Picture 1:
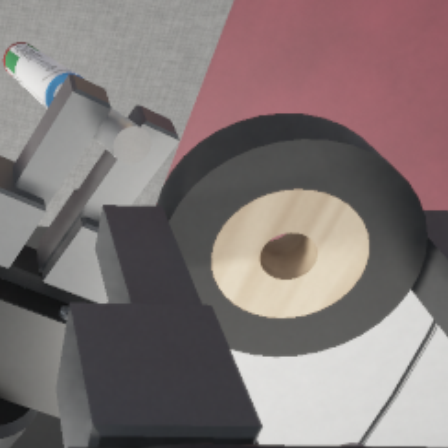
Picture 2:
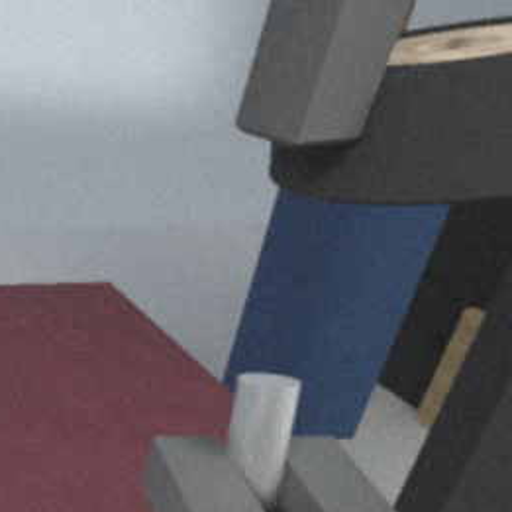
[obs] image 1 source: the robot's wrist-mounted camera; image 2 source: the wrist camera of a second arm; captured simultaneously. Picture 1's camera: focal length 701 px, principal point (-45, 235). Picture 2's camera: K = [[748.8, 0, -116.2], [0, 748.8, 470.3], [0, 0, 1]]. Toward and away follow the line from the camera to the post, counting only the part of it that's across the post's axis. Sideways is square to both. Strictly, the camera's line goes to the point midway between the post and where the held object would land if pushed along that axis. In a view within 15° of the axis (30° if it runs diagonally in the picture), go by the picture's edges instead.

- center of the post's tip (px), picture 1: (132, 145)
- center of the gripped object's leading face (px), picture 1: (268, 219)
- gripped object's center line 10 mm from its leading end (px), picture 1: (280, 241)
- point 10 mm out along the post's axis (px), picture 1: (146, 156)
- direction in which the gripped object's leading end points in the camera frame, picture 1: [0.16, -0.45, 0.88]
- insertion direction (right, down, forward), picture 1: [-0.09, -0.37, 0.93]
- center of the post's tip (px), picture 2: (268, 380)
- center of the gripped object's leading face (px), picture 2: (436, 162)
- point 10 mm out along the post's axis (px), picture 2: (280, 319)
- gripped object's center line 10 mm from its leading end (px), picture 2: (449, 90)
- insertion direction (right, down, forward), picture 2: [0.00, 0.94, 0.35]
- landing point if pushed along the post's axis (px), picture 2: (384, 379)
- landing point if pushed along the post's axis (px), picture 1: (200, 173)

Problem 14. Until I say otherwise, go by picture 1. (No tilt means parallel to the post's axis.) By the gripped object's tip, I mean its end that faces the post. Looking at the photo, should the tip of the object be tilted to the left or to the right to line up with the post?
To the left.

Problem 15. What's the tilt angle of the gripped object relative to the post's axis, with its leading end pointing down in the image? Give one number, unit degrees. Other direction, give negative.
-5

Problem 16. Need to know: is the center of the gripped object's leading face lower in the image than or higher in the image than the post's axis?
lower

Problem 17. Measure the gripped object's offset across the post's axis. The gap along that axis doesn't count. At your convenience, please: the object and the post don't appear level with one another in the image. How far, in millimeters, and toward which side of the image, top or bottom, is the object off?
Toward the bottom, 7 mm
